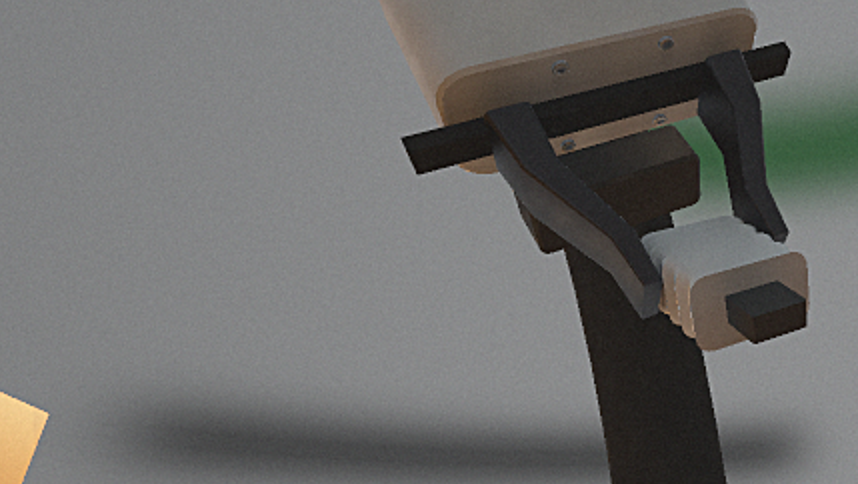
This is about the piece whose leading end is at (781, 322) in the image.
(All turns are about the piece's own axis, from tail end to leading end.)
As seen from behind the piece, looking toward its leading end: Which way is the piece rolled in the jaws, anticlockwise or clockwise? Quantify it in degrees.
anticlockwise, 6.2°
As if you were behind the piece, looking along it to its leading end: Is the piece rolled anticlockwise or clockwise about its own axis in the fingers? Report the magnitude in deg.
anticlockwise, 6.2°
